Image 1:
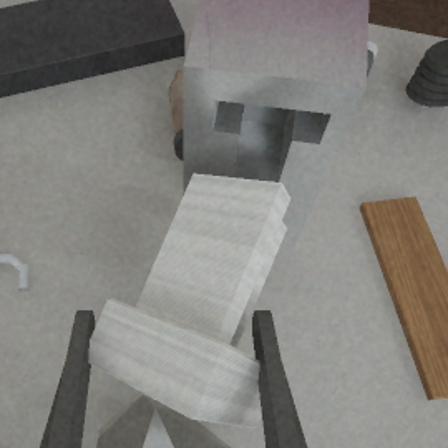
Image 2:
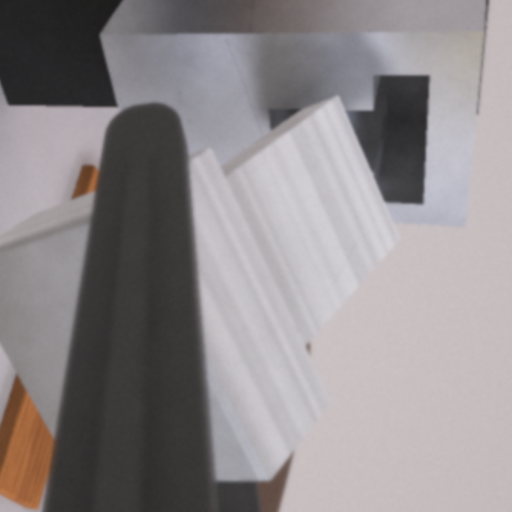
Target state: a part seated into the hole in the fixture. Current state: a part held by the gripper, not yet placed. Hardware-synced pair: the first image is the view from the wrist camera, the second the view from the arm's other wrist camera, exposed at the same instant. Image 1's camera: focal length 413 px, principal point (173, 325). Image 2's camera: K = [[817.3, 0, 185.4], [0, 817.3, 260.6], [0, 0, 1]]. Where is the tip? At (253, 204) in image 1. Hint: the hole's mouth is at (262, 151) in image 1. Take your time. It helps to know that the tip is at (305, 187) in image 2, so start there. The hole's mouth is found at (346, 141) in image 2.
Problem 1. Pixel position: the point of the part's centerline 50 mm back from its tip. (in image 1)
(198, 334)
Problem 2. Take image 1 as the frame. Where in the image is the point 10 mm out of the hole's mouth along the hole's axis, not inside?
(259, 173)
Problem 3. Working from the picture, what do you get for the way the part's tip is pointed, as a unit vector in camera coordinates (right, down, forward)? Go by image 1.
[0.39, -0.92, 0.04]
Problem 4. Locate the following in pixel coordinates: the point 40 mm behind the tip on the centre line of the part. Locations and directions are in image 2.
(208, 270)
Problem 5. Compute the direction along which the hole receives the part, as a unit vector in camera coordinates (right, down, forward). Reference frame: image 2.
[0.27, -0.69, 0.67]
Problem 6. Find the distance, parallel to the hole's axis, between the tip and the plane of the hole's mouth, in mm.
17.8 mm
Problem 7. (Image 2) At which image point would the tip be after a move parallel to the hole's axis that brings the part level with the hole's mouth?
(318, 140)
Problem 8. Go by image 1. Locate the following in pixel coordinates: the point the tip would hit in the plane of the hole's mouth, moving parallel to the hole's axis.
(259, 165)
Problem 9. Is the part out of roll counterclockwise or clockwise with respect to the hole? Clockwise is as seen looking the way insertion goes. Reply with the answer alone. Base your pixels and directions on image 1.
Counterclockwise
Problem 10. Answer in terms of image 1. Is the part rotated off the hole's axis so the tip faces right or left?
Right
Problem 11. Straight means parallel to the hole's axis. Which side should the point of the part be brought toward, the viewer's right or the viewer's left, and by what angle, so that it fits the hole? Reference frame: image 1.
The viewer's left, 14°
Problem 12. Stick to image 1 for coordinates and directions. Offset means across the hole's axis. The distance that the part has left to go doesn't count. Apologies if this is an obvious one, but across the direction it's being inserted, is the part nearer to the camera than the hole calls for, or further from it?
further
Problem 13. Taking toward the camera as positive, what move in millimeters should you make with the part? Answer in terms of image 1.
6.6 mm
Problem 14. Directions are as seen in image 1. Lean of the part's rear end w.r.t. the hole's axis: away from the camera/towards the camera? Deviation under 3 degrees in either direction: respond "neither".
Away
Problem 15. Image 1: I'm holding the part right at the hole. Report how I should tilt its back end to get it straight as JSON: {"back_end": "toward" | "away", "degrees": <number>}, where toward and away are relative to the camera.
{"back_end": "toward", "degrees": 17}
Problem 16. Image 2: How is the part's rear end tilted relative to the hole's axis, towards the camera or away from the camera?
Towards
